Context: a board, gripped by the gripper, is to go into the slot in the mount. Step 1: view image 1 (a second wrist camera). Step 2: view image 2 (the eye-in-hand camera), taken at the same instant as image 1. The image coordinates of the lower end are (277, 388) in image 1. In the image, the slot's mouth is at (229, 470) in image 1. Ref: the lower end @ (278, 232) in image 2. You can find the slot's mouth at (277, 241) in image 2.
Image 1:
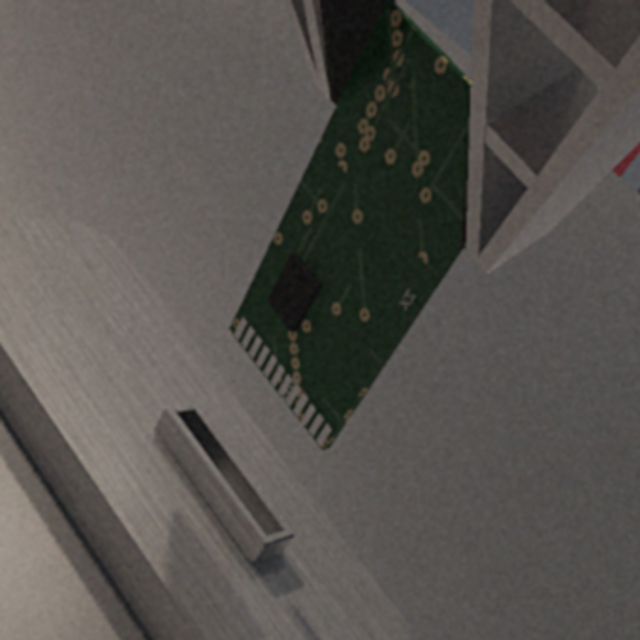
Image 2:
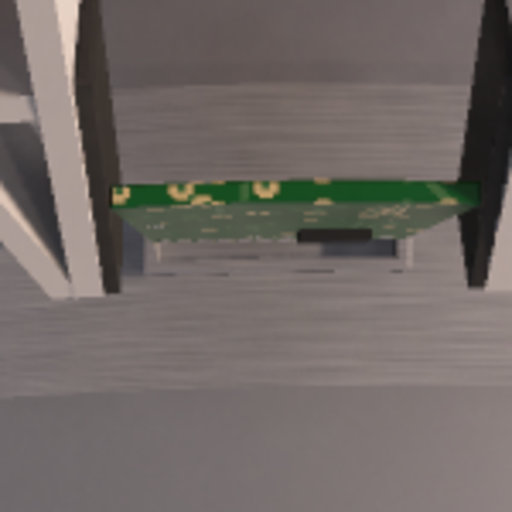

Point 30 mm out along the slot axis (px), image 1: (307, 332)
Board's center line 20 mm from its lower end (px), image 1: (338, 282)
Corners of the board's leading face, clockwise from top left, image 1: (228, 330), (236, 329), (329, 449), (321, 451)
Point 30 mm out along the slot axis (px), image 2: (284, 225)
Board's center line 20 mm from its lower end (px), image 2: (284, 219)
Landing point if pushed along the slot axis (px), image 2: (274, 241)
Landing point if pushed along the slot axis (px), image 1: (230, 471)
